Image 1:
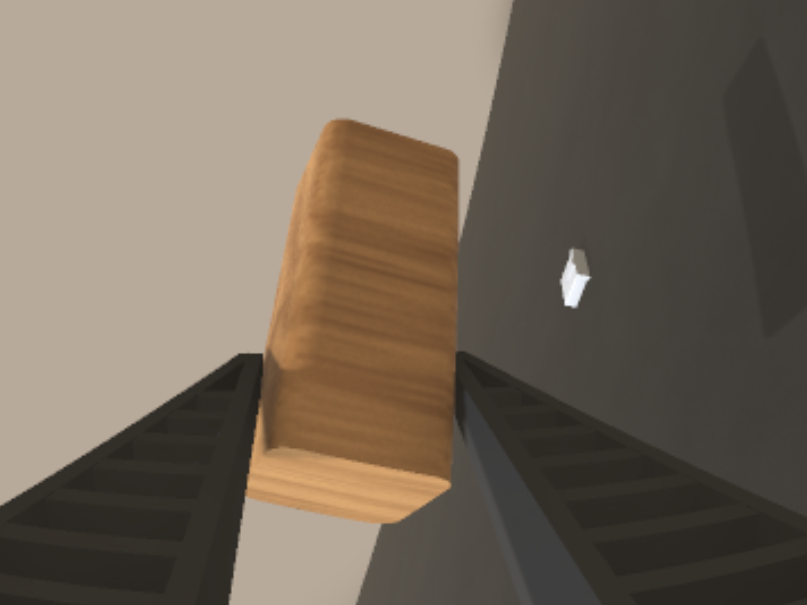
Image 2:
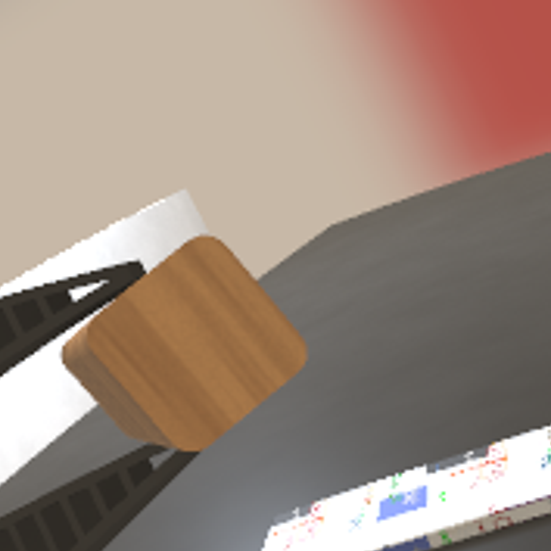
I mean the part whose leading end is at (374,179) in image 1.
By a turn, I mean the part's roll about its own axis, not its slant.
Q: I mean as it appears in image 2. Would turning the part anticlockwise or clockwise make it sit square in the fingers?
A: Clockwise
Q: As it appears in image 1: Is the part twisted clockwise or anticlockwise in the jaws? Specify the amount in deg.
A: 17° clockwise
